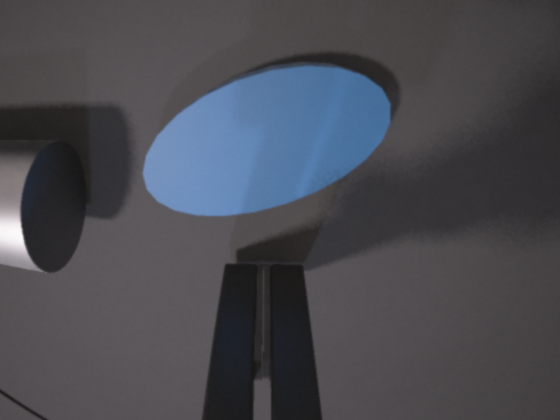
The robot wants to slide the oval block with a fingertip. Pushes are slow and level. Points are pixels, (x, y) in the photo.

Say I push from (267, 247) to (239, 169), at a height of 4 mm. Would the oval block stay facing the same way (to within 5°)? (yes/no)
no
